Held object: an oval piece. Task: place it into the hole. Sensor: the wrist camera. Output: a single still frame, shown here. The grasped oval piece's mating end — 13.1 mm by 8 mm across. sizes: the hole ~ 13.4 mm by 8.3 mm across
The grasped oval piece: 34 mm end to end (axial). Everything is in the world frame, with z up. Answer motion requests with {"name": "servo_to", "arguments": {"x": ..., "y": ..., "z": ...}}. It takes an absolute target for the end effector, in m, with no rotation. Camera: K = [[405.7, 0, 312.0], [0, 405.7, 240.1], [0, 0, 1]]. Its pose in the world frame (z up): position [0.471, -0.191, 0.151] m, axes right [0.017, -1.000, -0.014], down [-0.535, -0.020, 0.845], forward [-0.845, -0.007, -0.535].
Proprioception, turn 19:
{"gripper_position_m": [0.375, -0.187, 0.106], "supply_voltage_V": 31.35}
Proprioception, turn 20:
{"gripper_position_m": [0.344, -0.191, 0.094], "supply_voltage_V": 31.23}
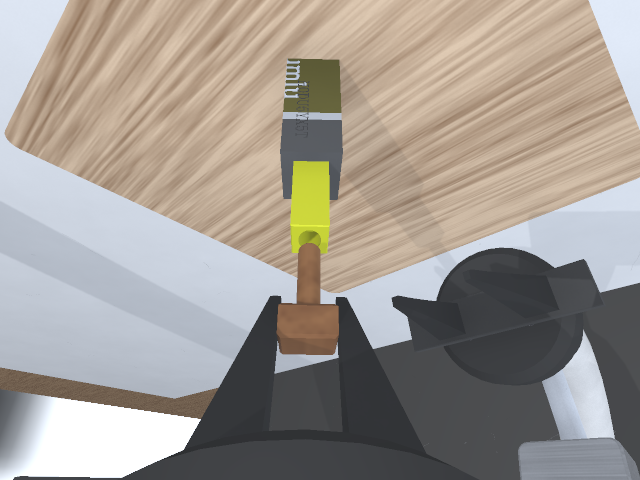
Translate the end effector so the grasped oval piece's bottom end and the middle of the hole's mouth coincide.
{"name": "servo_to", "arguments": {"x": 0.344, "y": -0.191, "z": 0.089}}
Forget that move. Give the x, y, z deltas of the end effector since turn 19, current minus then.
[-0.031, -0.004, -0.012]
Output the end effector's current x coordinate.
0.344 m
